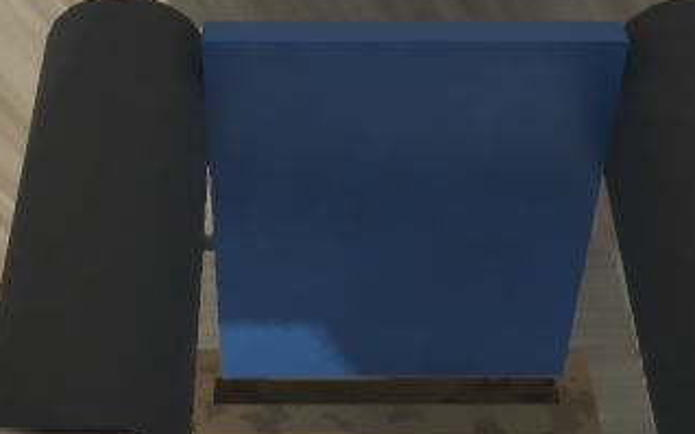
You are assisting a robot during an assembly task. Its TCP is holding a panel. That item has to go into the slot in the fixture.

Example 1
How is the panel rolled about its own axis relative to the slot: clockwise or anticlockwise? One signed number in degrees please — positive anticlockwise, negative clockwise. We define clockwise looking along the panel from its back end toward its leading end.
0

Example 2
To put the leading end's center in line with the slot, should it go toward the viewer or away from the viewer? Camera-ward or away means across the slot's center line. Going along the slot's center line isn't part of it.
Toward

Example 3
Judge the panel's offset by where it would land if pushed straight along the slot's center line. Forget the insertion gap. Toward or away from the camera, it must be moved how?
Toward the camera
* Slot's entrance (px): [385, 390]
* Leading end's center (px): [391, 366]
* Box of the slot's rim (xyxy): [213, 377, 559, 405]
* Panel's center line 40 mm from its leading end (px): [413, 35]
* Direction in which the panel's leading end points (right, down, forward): [0.00, 0.76, 0.65]
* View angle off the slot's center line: 38 deg
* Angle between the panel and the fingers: 96 deg
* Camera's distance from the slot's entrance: 13.4 cm
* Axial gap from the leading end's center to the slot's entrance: 2.4 mm
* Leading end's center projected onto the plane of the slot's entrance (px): [390, 382]
